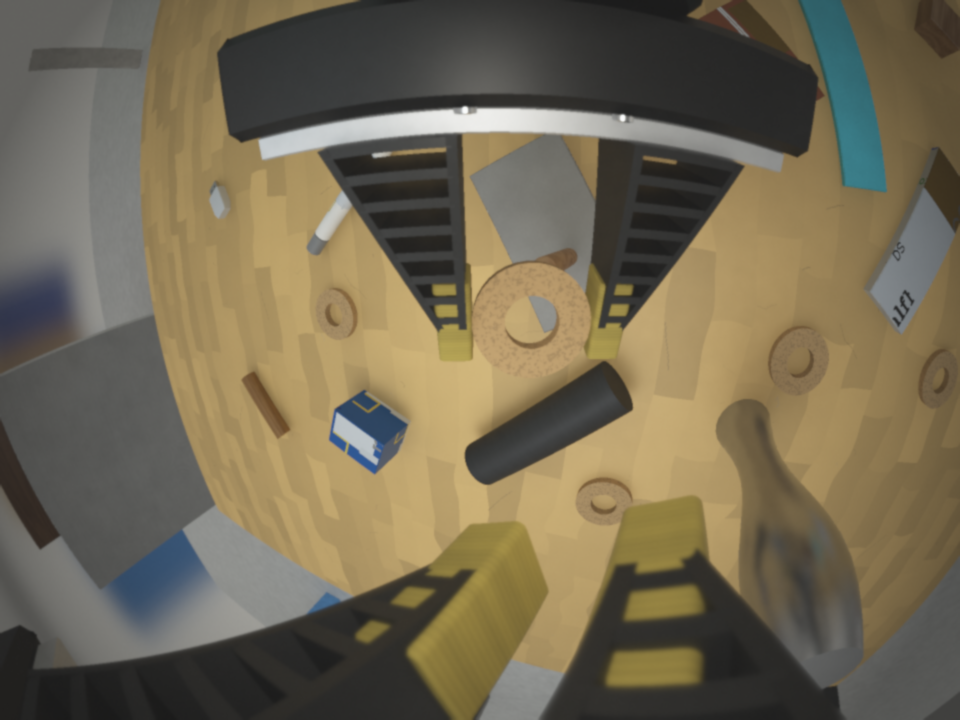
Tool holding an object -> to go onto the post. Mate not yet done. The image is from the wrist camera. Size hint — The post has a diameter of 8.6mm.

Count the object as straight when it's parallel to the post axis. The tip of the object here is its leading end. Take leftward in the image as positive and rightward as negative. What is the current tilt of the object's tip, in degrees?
22°
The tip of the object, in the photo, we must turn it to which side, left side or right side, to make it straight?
right
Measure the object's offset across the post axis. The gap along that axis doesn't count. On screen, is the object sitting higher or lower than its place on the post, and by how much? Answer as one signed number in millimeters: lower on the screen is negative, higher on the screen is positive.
-12.8 mm
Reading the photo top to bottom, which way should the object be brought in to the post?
Toward the top
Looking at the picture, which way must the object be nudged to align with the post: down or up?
Up
